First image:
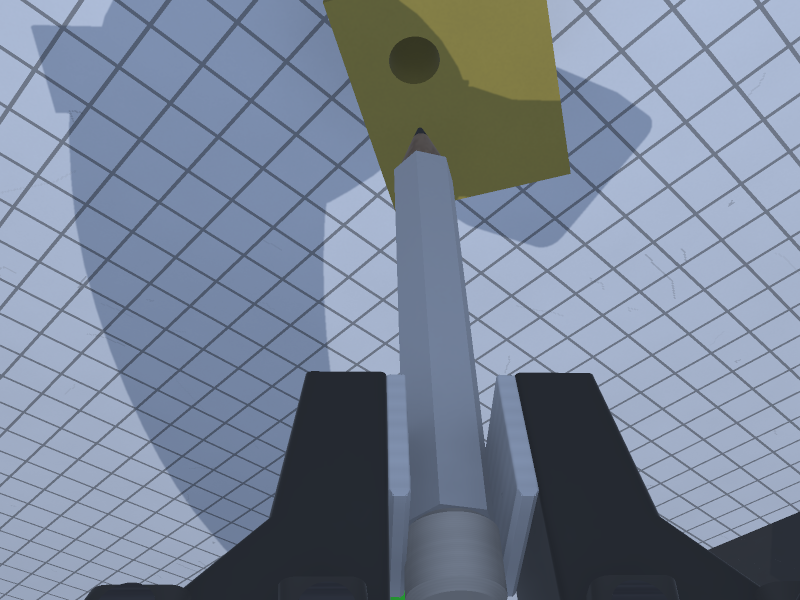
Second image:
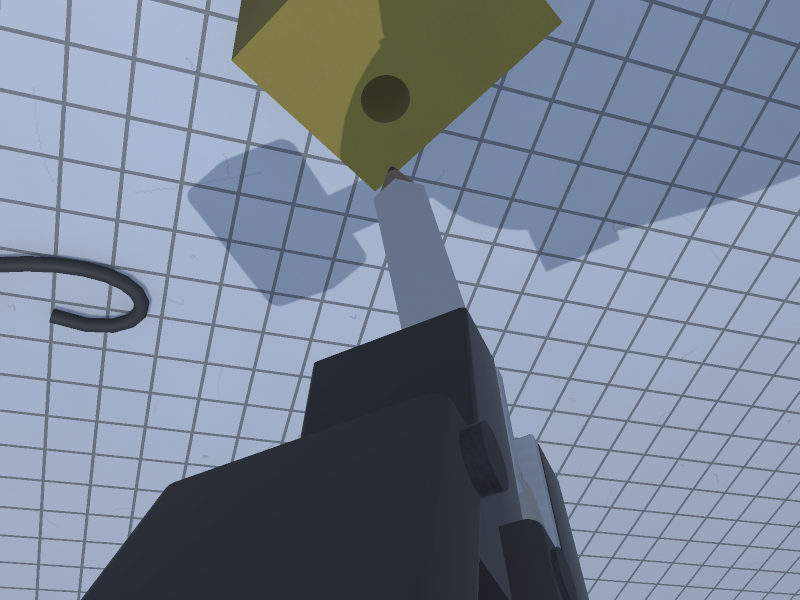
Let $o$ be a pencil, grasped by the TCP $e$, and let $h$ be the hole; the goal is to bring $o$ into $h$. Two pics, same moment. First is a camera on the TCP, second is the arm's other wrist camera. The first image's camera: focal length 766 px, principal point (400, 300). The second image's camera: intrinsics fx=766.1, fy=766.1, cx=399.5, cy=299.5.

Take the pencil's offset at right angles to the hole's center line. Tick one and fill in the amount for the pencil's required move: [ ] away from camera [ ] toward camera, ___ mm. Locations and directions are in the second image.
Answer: Toward camera, 1 mm

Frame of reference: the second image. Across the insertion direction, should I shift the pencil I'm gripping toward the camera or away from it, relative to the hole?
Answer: I should shift it toward the camera.

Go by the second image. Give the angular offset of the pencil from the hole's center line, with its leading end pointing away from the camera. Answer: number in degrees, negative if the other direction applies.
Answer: 0
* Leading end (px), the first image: (420, 130)
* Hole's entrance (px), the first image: (414, 60)
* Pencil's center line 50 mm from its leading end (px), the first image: (435, 327)
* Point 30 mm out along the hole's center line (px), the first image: (420, 136)
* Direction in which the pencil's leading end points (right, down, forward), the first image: [-0.02, -0.70, 0.72]
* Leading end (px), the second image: (391, 168)
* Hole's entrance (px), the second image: (385, 99)
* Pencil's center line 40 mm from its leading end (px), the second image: (424, 286)
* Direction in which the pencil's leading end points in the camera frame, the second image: [-0.13, -0.57, 0.81]
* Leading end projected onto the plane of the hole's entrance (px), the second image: (374, 106)
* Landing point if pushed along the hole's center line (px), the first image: (413, 48)

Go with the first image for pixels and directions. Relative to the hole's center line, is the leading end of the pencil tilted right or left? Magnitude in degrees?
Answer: 0 degrees

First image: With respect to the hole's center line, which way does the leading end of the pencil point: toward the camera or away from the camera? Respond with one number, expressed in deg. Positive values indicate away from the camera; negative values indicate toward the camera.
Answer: 0
